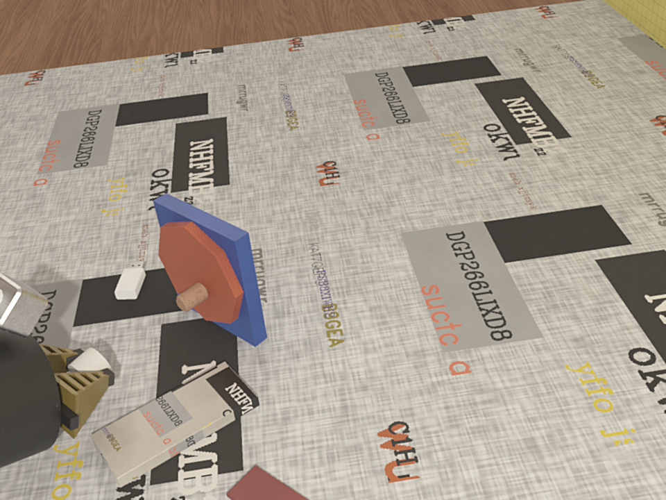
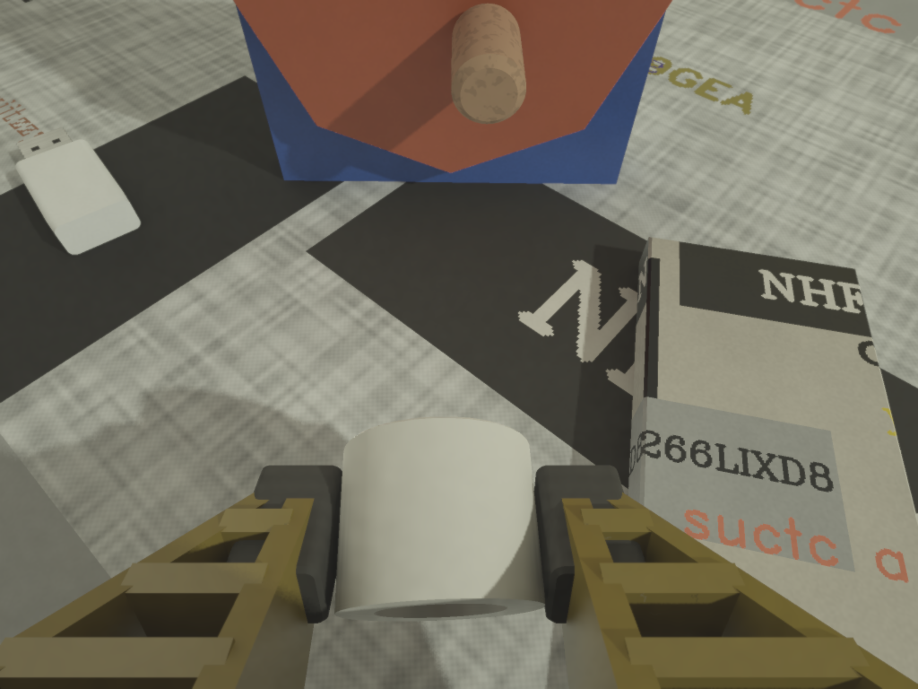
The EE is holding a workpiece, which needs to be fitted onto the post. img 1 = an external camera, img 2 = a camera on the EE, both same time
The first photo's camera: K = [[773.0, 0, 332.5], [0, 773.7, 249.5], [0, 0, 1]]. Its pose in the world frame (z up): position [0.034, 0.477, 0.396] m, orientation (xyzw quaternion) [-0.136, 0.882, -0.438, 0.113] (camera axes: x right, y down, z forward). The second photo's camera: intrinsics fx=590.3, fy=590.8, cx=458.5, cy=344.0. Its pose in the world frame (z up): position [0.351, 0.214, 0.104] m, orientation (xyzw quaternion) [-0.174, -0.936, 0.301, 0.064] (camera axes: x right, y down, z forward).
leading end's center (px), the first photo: [100, 359]
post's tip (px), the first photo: [181, 304]
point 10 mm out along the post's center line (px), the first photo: [170, 312]
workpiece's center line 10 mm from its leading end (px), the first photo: [89, 369]
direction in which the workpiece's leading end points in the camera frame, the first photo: [0.61, -0.59, 0.53]
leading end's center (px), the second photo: [437, 451]
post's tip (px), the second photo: [488, 95]
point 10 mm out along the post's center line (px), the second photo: [490, 128]
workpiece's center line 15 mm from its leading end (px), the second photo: [440, 579]
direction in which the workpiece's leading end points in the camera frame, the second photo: [-0.04, -0.87, 0.49]
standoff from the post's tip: 66.6 mm
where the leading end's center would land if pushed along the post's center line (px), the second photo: [444, 129]
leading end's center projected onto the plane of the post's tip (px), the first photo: [175, 308]
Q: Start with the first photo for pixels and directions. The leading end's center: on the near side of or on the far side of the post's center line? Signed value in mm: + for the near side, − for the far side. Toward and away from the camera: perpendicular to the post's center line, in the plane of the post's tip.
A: -10.7
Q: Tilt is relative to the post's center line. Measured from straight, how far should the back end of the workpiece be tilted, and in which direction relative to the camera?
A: 2°, toward the camera
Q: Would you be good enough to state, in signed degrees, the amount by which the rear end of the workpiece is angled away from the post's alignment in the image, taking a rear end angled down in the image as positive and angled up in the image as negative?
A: +6°
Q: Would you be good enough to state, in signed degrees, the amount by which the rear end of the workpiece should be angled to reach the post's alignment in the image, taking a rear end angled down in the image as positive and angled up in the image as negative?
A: -6°
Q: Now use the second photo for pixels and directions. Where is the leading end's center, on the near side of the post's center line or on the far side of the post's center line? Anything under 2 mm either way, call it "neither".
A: far side
